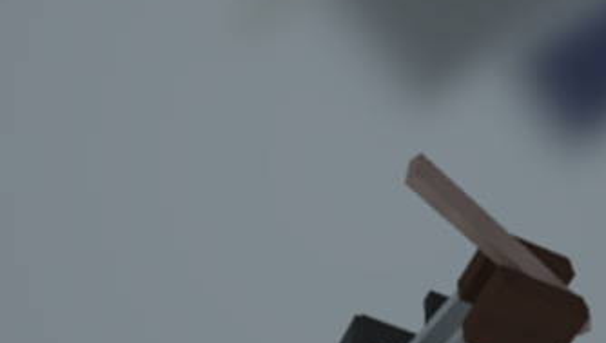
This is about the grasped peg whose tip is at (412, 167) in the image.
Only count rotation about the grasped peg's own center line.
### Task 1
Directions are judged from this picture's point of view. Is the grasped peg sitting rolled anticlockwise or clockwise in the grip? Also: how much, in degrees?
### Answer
14 degrees clockwise
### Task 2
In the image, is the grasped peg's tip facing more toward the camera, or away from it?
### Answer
Toward
